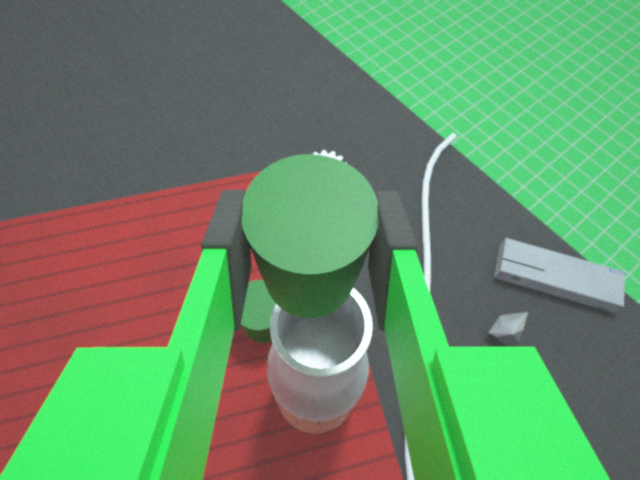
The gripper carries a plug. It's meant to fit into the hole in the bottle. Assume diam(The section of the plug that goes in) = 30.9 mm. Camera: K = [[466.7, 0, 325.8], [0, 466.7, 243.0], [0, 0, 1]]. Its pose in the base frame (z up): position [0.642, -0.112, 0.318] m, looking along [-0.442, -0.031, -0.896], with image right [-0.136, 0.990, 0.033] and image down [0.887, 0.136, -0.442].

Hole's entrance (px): (321,323)
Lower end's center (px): (310,274)
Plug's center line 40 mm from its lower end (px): (310,210)
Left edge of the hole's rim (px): (277,322)
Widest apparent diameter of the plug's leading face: 90 px
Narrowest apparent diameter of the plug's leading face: 83 px
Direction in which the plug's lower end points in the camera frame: [-0.03, 0.44, 0.90]
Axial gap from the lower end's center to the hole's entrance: 28.3 mm
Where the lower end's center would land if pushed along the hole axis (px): (309,303)
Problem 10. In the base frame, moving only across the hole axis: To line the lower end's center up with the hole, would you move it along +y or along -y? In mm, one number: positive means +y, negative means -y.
5.3
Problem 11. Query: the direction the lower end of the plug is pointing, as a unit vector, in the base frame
[0.00, 0.00, -1.00]
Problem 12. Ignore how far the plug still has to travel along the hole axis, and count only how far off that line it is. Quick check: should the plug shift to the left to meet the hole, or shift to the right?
It should shift to the right.
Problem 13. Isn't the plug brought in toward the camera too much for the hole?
No
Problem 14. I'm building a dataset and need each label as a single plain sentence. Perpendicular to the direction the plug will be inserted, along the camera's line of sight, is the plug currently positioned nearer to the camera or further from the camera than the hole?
It is positioned further from the camera.
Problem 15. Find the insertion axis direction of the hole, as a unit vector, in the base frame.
[0.00, 0.00, -1.00]
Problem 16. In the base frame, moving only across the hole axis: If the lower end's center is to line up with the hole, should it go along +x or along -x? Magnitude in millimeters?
+x, 6.9 mm
